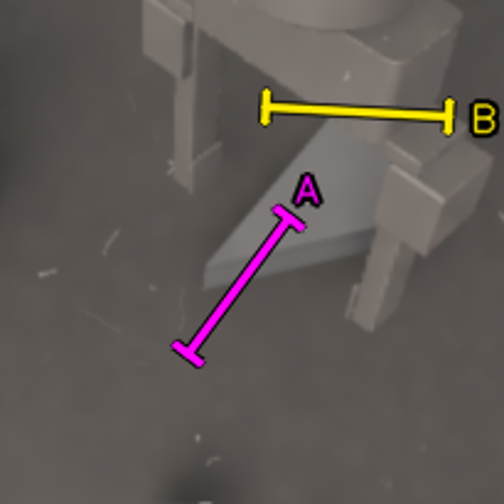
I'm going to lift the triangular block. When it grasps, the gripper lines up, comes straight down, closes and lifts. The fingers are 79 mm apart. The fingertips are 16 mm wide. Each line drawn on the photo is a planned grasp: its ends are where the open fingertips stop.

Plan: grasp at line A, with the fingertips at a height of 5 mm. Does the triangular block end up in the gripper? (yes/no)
no
